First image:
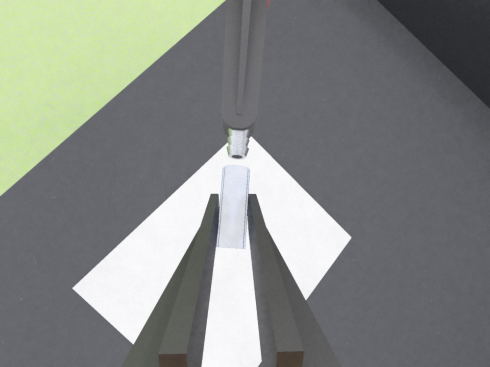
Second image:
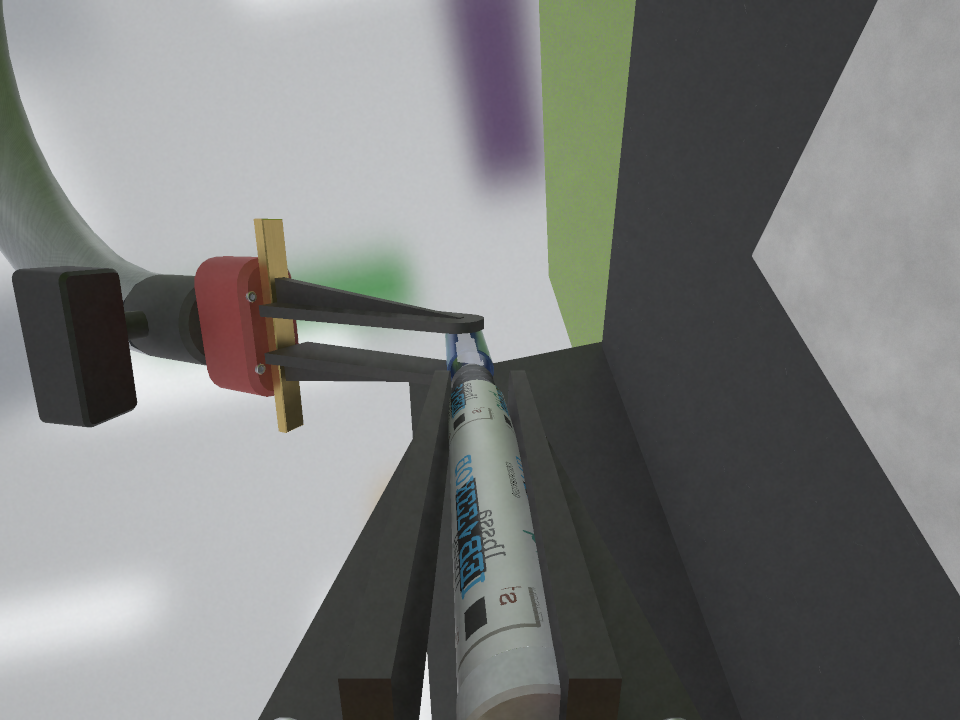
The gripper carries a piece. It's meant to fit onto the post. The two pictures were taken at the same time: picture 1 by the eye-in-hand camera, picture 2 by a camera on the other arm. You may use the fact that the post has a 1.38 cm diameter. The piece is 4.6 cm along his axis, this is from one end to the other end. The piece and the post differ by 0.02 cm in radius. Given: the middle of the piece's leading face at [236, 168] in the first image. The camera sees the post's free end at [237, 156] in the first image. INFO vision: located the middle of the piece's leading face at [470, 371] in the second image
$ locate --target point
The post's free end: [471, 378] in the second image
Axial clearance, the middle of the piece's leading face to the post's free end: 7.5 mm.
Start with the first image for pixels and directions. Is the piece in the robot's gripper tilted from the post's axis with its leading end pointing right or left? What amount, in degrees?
0°
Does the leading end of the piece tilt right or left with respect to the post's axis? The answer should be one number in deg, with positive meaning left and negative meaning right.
0
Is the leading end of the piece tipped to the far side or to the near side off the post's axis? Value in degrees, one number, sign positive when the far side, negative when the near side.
0
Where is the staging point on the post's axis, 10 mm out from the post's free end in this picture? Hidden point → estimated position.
[236, 172]
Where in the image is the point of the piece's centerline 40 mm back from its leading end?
[231, 237]
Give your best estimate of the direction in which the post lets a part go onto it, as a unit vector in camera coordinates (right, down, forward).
[0.06, -0.97, 0.22]
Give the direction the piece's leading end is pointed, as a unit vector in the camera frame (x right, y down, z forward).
[0.06, -0.97, 0.23]
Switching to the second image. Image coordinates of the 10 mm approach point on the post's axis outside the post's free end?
[470, 368]
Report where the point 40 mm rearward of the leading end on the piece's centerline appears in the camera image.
[464, 339]
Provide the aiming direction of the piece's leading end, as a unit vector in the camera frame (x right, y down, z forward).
[0.08, 0.32, -0.94]
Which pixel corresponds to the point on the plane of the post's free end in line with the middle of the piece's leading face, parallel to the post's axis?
[472, 379]
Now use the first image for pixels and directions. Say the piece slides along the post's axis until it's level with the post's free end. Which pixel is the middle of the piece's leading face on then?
[237, 156]
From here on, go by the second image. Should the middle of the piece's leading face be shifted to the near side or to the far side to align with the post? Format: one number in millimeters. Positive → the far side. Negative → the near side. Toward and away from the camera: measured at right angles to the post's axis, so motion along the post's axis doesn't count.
-0.1
